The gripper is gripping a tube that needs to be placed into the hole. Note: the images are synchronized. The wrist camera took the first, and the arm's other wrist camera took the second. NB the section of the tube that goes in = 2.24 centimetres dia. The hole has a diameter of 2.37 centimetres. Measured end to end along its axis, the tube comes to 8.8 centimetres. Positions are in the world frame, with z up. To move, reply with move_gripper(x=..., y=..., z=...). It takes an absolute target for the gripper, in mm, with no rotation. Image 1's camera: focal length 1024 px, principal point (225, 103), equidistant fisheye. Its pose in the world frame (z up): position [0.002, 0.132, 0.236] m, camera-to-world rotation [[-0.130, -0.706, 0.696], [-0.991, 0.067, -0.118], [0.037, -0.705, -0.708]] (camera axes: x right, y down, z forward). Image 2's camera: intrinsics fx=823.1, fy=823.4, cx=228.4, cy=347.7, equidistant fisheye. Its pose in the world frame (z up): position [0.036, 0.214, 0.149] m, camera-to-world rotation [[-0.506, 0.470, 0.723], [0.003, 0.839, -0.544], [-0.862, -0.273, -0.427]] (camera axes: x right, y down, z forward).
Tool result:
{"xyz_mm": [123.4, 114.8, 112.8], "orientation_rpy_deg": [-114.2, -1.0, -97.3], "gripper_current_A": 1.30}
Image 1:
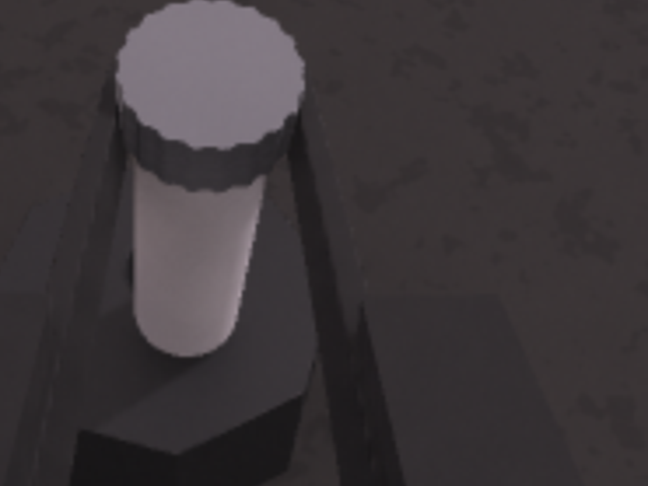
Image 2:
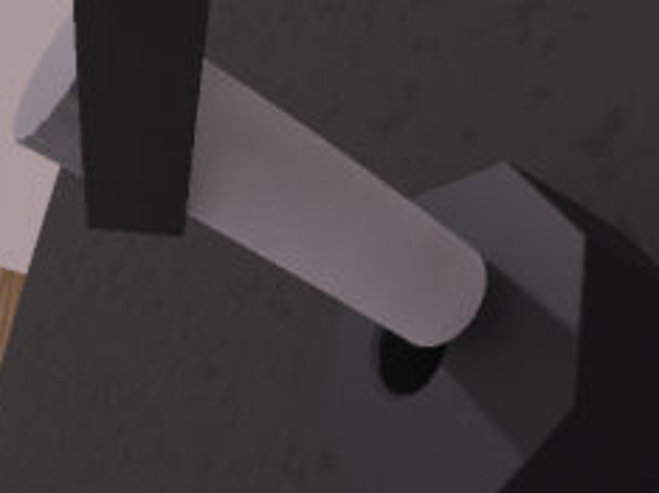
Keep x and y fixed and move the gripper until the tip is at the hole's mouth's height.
move_gripper(x=123.4, y=114.8, z=108.6)

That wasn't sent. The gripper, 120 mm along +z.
move_gripper(x=123.4, y=114.8, z=232.8)
